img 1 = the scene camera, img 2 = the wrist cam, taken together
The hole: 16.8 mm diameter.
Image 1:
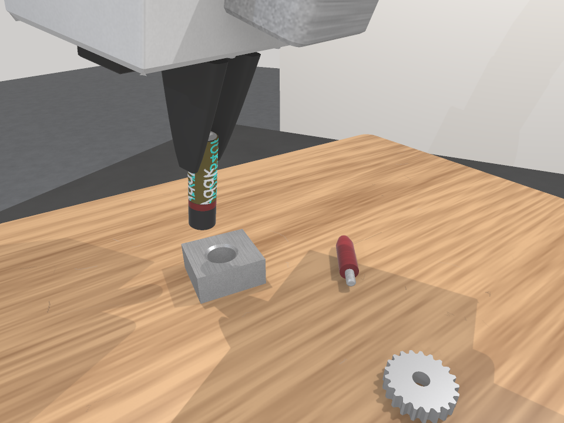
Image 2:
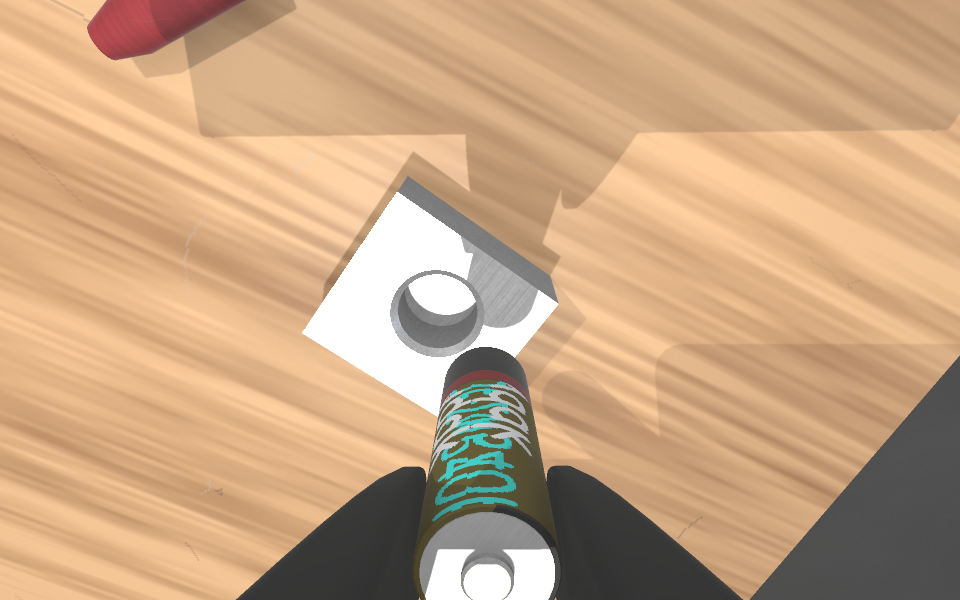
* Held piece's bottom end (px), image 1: (202, 222)
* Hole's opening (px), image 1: (221, 253)
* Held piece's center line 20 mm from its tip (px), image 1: (202, 190)
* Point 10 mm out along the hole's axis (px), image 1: (220, 238)
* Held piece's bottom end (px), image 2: (485, 385)
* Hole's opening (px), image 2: (437, 314)
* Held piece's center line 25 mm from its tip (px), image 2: (486, 452)
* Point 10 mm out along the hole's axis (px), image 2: (433, 334)
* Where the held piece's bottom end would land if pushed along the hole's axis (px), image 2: (485, 327)
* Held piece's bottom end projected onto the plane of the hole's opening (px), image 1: (206, 260)
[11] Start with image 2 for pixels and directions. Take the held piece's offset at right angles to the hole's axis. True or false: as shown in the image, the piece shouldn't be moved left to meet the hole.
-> False
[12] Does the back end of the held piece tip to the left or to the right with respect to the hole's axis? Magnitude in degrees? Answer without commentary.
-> Left, 1°
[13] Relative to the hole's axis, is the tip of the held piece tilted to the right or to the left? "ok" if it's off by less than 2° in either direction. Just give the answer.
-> ok
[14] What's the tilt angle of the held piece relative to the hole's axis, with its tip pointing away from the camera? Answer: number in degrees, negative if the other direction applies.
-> 8
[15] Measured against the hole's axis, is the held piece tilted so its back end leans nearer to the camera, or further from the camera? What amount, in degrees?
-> Nearer, 8°
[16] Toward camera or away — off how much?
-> 1.9 mm away from the camera.
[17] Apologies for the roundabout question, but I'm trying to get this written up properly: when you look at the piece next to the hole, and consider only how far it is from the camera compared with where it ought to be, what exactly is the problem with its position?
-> It's too far from the camera
